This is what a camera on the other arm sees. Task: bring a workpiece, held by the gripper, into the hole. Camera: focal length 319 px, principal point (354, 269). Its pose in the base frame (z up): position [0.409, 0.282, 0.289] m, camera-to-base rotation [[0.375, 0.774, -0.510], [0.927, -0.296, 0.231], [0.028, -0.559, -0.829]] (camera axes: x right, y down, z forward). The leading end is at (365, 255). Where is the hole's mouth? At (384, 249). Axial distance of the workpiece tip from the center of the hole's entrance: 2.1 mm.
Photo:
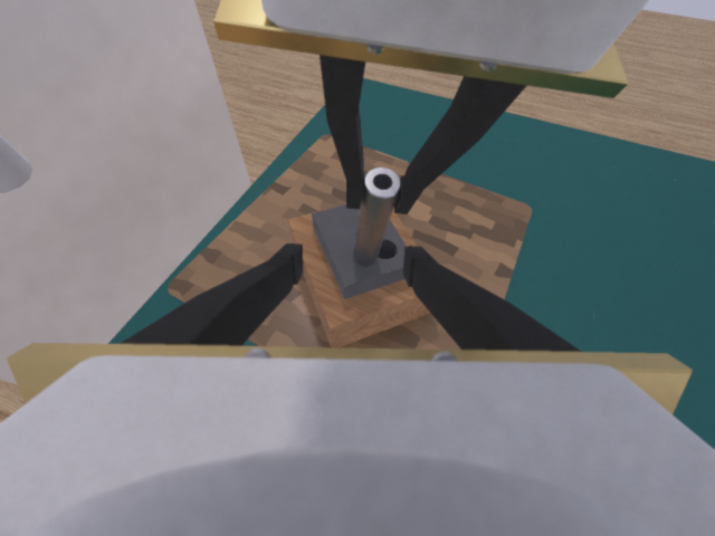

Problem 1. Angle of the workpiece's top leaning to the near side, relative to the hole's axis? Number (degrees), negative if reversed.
11
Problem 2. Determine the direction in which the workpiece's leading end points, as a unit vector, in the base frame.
[-0.20, 0.04, -0.98]
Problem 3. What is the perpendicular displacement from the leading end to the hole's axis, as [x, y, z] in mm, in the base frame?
[-1.5, 17.9, 0.0]
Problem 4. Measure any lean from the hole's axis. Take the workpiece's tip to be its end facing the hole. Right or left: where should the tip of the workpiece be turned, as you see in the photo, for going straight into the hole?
right
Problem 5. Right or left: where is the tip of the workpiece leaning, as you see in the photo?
left
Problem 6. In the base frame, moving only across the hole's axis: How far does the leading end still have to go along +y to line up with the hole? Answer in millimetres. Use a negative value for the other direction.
18
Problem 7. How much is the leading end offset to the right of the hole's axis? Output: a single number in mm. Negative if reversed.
-15
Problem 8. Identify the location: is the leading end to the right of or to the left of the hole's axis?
Left
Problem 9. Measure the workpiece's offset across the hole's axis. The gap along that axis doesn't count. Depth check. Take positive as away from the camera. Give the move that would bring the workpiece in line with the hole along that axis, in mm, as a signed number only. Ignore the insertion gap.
+10
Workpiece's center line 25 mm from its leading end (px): (368, 240)
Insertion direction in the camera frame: [-0.03, 0.56, 0.83]
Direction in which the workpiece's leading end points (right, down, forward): [-0.07, 0.38, 0.92]
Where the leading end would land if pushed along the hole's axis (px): (365, 256)
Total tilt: 12°
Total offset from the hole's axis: 18 mm
